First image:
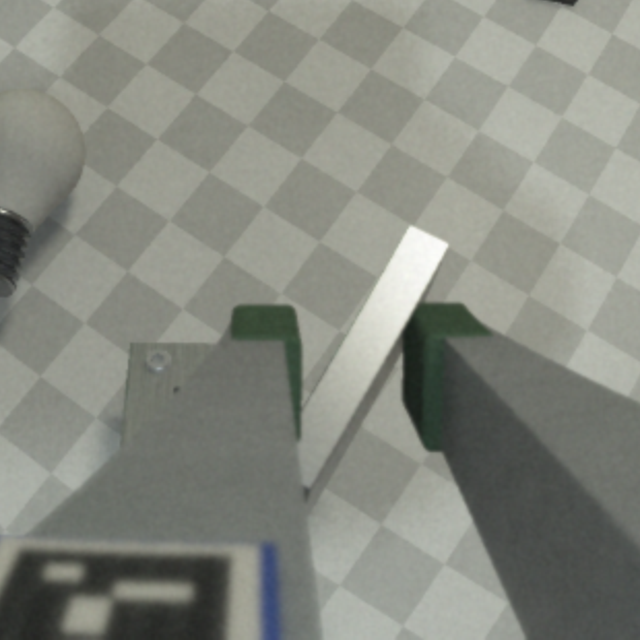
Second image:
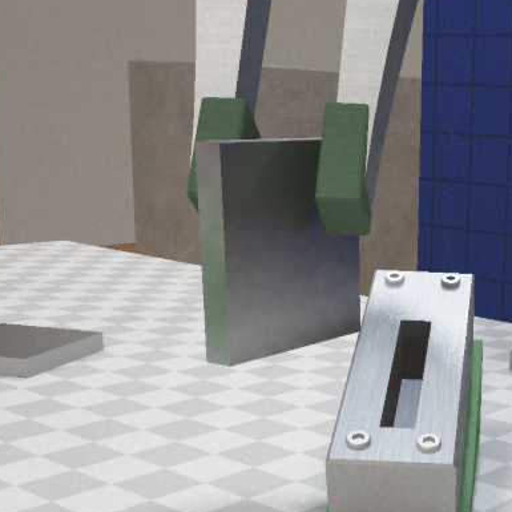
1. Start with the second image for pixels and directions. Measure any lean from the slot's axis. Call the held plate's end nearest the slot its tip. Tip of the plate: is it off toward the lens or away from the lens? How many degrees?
Toward the lens, 20°
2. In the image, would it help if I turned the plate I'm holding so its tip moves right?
Yes
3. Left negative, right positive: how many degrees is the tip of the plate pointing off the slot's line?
-2°
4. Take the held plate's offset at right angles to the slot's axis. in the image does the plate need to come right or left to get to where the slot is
right
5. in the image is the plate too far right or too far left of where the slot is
too far left
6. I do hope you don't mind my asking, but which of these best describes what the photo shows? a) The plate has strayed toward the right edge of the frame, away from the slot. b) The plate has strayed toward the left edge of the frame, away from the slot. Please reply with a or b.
b
